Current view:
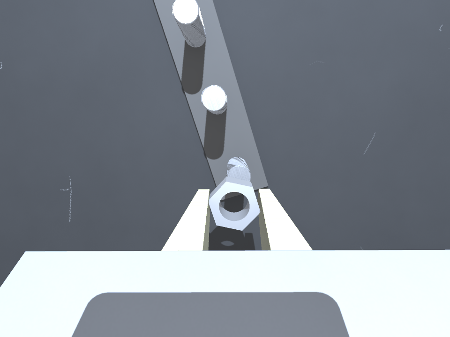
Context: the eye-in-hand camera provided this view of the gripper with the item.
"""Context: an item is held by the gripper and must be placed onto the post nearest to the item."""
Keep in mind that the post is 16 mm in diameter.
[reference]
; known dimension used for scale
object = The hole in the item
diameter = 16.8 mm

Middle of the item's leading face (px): x=233, y=199
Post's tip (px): x=239, y=177
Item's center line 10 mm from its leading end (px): x=234, y=204
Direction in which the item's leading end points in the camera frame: [0.02, -0.17, 0.98]
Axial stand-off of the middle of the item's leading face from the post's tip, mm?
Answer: Unclear when looking along the axis: probably 7 to 24 mm. A side view would help.
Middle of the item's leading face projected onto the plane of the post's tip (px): x=233, y=194
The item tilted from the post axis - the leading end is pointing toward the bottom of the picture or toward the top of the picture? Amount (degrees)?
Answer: 0°
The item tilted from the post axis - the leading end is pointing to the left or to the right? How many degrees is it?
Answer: 0°
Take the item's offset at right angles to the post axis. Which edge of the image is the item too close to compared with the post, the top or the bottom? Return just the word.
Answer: bottom
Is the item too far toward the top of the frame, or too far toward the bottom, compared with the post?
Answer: Too far toward the bottom
